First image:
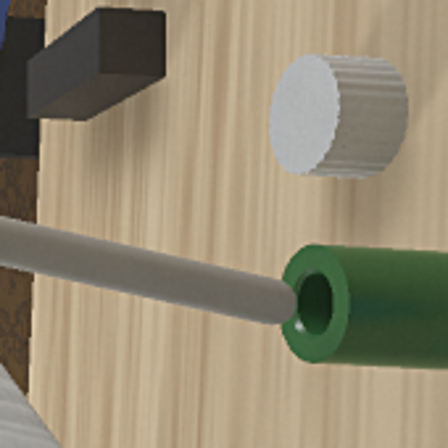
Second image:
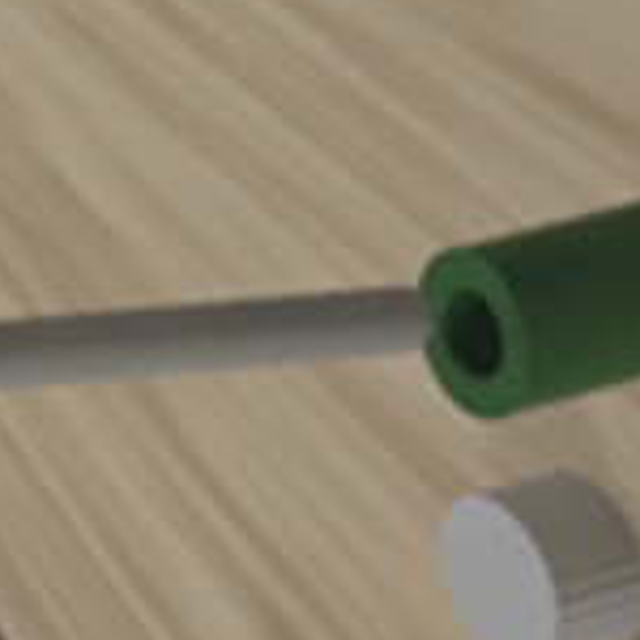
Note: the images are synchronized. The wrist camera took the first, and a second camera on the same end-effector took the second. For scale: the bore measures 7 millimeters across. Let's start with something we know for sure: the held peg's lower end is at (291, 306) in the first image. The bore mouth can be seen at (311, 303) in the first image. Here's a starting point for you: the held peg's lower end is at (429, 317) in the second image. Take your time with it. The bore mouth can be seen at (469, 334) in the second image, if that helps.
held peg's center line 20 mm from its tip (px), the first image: (119, 267)
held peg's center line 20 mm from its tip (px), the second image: (163, 340)
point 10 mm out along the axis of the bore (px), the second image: (348, 367)
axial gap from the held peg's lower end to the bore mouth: 4.0 mm
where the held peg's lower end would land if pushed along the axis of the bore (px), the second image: (478, 304)
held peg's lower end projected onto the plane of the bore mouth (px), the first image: (327, 308)
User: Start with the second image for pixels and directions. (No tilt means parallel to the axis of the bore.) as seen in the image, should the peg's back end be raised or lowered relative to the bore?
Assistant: it should be lowered.
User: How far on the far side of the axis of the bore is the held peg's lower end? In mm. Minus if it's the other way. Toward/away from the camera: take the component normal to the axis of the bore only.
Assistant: -2.2
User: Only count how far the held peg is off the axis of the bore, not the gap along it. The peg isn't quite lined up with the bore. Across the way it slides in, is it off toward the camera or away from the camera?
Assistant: toward
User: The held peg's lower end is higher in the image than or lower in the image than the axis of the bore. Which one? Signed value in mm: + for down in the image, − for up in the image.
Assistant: -2.0
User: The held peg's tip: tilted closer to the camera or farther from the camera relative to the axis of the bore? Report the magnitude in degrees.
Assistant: 4° closer
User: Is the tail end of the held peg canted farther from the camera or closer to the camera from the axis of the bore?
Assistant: farther
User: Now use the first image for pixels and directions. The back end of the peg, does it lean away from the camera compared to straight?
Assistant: No
